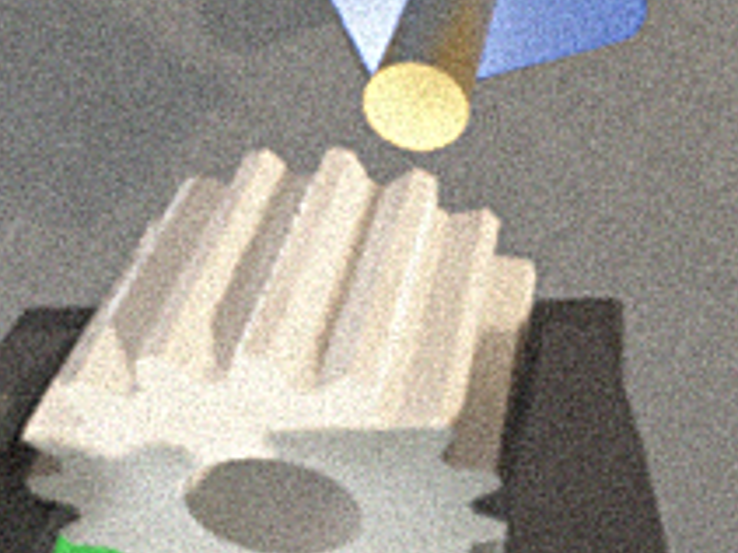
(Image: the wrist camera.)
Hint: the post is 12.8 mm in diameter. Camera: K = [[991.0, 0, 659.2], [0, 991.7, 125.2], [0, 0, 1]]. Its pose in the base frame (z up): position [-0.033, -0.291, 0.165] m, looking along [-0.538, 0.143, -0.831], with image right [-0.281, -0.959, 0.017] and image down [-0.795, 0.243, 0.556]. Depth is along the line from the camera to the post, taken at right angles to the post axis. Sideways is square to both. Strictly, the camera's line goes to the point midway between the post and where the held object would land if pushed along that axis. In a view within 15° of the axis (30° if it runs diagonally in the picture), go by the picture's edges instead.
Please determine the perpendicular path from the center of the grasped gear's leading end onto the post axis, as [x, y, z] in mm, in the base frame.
[-0.5, 0.2, 0.0]
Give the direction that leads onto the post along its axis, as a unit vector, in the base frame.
[0.00, 0.00, -1.00]
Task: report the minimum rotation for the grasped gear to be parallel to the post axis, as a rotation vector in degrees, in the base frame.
[2, 3, 0]
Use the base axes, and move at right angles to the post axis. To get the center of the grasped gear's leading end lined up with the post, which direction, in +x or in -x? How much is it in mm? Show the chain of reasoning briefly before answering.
Move right ≈ 0.2 mm, along [-0.64, -0.77, 0.00]
Move away from the camera ≈ 0.5 mm, along [-0.77, 0.64, 0.00]
x: 0.2 × -0.64 + 0.5 × -0.77 = -0.5 mm
So: -x, 0.5 mm
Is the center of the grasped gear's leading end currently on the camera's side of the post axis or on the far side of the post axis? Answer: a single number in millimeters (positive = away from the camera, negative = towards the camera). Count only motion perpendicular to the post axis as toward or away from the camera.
-0.5
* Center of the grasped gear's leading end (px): (348, 298)
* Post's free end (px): (416, 107)
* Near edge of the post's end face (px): (430, 67)
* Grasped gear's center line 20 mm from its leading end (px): (283, 483)
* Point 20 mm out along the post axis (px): (382, 206)
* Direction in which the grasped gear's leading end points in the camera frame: [0.01, -0.61, 0.80]
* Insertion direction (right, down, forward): [-0.02, -0.56, 0.83]
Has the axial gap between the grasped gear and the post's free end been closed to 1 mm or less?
No
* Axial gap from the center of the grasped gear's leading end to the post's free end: 34.8 mm
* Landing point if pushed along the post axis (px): (415, 103)
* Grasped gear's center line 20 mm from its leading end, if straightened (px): (286, 474)
